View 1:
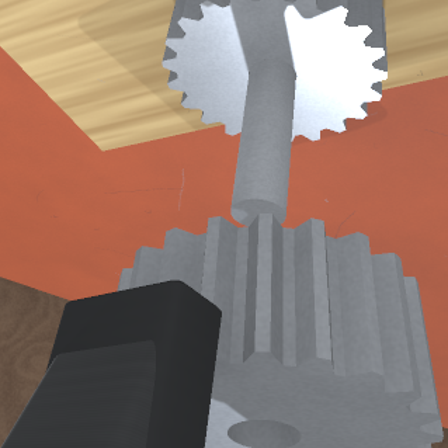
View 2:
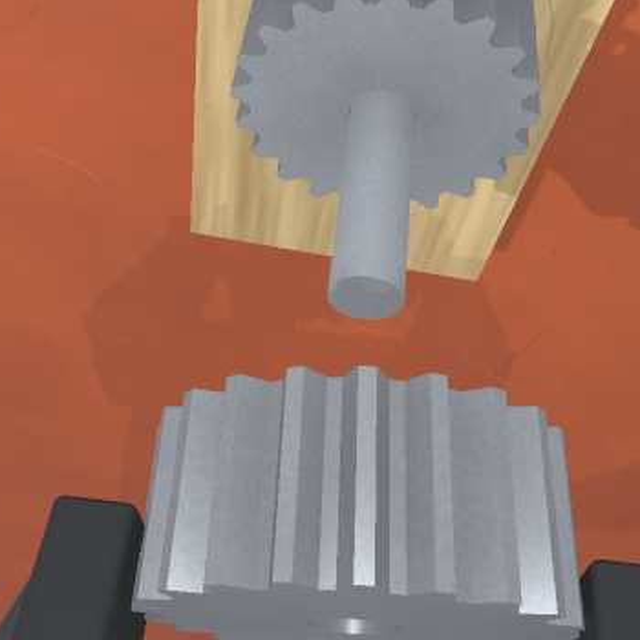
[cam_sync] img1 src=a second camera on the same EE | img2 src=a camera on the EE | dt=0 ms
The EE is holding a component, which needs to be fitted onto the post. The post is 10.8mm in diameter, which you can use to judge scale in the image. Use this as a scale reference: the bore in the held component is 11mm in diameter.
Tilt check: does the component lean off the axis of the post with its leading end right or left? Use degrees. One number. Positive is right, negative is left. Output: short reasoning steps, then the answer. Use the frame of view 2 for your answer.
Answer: Leading end at (357,444)
20 mm back along its center line: (353,614)
If it were straight, that would be at (343,609)
The difference has a component of 11.2 px right
At about 8.72 px/mm, that's 11.2 / 8.72 = 1.3 mm
Its rear end leans asin(1.3 / 20) = 4° that way, so its leading end points left
Answer: -4
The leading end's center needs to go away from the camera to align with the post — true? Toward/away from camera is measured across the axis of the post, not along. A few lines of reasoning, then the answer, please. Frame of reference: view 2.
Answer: View 2: leading end at (357,444), post at (365,298)
View 1: leading end at (266,306), post at (258,214)
Let g be the gap along the axis, d the offset away from view 2's camera, and s the offset to the right in view 2
s ≈ 0.6 mm
In view 2 it looks 18.7 mm out along the axis: 0.83 g + 0.55 d = 18.7
In view 1 it looks 15.4 mm out along the axis: 0.86 g - 0.3 d - 0.43 s = 15.4
Solving: g = 19.7 mm, d = 4.3 mm
Answer: No
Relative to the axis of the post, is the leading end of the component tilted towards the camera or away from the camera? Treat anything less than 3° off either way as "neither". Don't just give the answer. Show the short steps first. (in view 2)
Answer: If it were straight, the component would be seen about 65° from end-on
It's seen about 72° from end-on
Its rear end leans 72 - 65 = 7° away from the camera, so its leading end points towards the camera
Answer: Towards
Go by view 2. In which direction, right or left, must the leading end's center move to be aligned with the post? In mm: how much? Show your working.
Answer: Leading end at (357,444), post at (365,298)
Gap along the axis ≈ 19.7 mm
Pushed straight on, it lands at (368,315)
Its miss has a component of 4.5 px right
Scale that way ≈ 7.09 px/mm
Offset = 4.5 / 7.09 = 0.6 mm
Answer: 0.6 mm left
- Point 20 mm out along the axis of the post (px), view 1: (248,312)
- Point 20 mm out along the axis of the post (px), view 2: (353,431)
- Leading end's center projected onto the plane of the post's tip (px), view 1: (275,208)
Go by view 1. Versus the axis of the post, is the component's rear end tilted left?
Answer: No
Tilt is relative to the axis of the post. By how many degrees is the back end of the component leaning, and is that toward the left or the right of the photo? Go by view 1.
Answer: 3°, toward the right.
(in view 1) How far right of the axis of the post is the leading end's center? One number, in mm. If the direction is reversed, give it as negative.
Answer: 3.1
